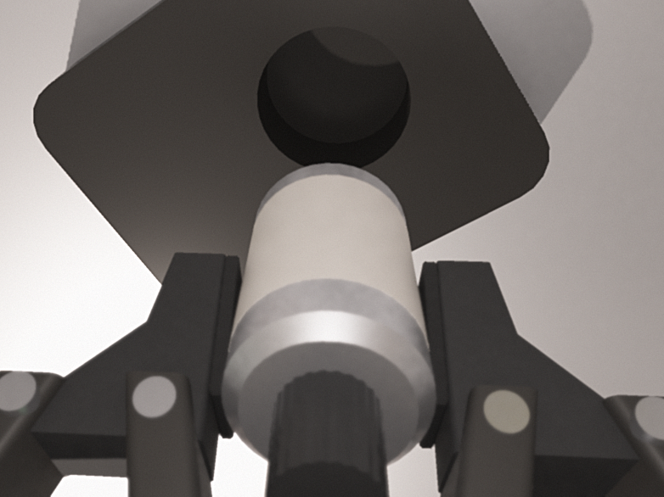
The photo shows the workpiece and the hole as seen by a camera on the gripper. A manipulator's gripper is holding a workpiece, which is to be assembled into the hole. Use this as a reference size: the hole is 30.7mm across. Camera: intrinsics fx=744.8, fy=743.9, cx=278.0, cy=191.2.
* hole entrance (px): (333, 102)
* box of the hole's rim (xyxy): [257, 26, 410, 171]
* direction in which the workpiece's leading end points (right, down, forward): [0.07, -0.43, 0.90]
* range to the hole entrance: 15.0 cm

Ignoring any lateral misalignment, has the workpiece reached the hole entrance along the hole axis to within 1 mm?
no
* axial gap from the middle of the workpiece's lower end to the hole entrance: 41.6 mm
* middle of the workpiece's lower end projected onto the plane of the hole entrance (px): (340, 126)
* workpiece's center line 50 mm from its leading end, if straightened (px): (303, 486)

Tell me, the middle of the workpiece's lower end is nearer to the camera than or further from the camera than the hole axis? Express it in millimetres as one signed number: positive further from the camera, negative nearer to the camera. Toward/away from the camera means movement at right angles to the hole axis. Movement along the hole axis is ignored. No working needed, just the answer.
4.8

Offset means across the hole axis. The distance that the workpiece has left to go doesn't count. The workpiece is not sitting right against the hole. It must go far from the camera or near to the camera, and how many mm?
Near to the camera, by 4.8 mm.

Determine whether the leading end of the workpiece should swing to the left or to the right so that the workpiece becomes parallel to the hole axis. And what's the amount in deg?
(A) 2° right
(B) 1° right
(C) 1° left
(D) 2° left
A

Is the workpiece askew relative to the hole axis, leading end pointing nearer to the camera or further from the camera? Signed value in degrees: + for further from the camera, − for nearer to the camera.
1

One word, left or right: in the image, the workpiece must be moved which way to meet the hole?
left

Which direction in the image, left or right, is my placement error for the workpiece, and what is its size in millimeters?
Right, 2.0 mm
